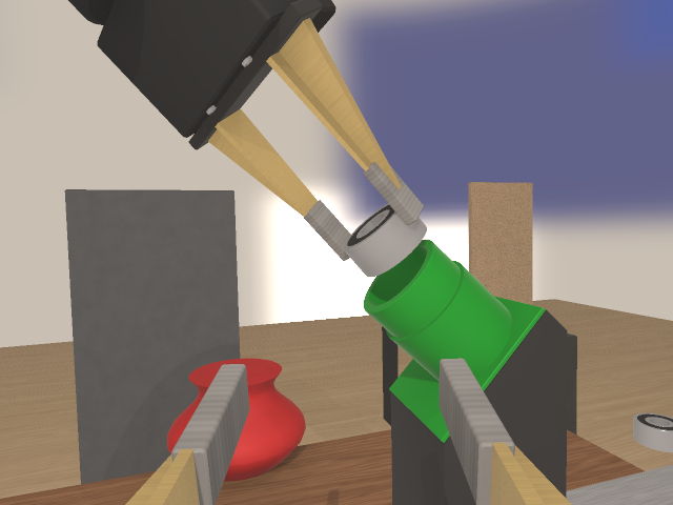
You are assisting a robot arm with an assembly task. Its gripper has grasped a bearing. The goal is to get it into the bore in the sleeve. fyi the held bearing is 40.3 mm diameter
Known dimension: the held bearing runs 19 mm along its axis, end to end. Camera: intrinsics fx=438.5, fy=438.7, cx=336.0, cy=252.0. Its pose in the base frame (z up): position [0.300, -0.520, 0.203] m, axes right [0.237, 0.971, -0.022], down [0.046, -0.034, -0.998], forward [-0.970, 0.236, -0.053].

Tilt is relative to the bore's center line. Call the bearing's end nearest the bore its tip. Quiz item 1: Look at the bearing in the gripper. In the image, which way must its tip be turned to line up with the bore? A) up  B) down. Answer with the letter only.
A
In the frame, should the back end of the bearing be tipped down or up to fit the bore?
down
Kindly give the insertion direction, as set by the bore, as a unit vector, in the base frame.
[0.00, 0.73, -0.68]
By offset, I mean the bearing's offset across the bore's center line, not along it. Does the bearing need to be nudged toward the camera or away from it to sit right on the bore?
Toward it
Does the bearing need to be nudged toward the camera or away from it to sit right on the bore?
Toward it
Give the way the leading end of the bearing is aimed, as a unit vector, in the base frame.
[-0.01, 0.65, -0.76]
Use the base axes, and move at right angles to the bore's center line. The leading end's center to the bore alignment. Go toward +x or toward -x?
+x
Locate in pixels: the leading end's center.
(395, 250)
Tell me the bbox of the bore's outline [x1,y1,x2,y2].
[368, 245, 426, 305]
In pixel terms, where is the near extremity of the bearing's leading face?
(404, 258)
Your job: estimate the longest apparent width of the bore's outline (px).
79 px
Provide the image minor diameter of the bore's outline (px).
27 px
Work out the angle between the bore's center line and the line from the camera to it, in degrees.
70 degrees
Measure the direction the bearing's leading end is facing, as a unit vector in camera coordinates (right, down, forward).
[0.65, 0.73, 0.20]
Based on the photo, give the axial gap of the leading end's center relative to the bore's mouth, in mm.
7.7 mm
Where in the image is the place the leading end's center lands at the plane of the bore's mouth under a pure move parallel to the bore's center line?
(405, 260)
